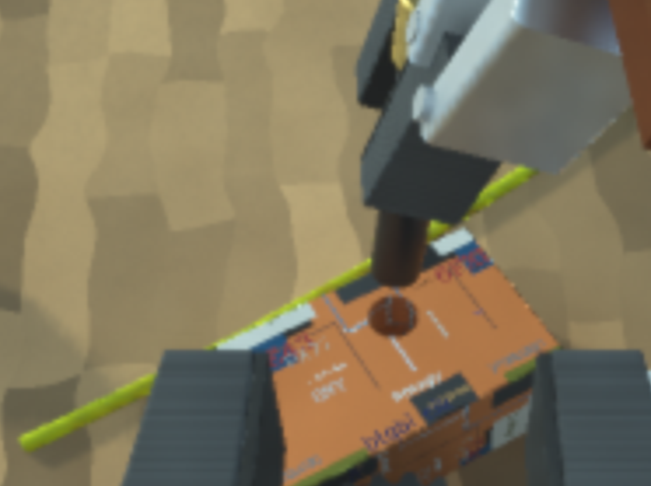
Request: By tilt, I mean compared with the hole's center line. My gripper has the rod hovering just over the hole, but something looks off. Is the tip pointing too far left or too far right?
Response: Too far left.

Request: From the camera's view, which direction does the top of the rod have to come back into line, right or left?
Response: Left
